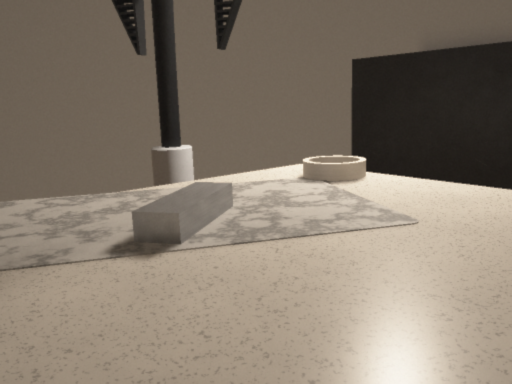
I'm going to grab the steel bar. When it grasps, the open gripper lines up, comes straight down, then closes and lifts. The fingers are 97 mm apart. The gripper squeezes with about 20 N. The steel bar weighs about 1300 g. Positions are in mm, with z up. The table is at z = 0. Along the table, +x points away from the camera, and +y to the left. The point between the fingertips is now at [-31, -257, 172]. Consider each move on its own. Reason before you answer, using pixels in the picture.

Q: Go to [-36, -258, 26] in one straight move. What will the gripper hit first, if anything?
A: Path of the gripper's tip: [180, 52] to [188, 178]
Height above the table: 172 mm to 26 mm
Nothing is in the way.
Answer: Nothing

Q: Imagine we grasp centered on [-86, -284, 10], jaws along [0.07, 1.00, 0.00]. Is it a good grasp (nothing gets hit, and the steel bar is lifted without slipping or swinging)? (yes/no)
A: Open fingertips: [163, 201] and [250, 199]
Their height above the table: 10 mm
Way in: clear.
The fingers overlap it by 17 mm from their tips.
Width at the pads: 46 mm
Once gripped, the pads press on it about 10° from head-on.
Weight: about 1300 g
Center of mass: [189, 208], 55 mm horizontally from the middle of where it's gripped
That's more twist than the pads can resist.
Answer: no

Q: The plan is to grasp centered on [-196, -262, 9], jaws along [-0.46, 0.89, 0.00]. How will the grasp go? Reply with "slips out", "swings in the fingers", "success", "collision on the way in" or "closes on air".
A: Open fingertips: [110, 238] and [219, 220]
Their height above the table: 9 mm
Way in: clear.
The fingers overlap it by 18 mm from their tips.
They meet a corner or a slope.
That's too steep for friction to hold.
Answer: slips out
